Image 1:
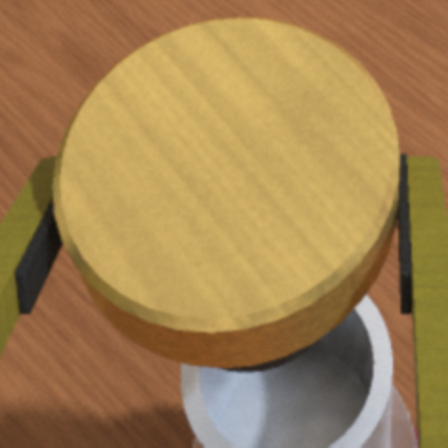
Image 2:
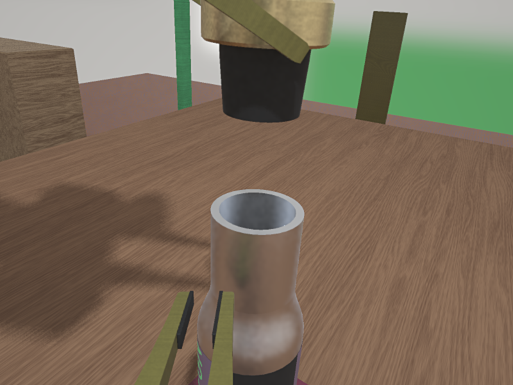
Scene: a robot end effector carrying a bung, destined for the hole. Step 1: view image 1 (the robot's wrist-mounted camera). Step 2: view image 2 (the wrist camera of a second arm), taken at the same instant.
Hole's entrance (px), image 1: x=287, y=364
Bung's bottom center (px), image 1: x=253, y=275
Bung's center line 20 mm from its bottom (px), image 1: x=239, y=209
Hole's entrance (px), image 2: x=257, y=209
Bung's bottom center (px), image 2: x=261, y=111
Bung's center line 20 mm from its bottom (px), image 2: x=265, y=48
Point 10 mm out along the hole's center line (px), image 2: x=259, y=184
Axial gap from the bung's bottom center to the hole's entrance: 36 mm
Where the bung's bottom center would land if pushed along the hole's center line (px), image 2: x=255, y=206
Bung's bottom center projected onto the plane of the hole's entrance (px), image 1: x=272, y=365
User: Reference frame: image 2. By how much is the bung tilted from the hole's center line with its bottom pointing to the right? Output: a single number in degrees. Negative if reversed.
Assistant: 0
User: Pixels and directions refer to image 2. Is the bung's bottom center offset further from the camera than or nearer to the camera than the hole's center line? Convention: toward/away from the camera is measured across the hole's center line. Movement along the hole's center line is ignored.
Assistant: Further
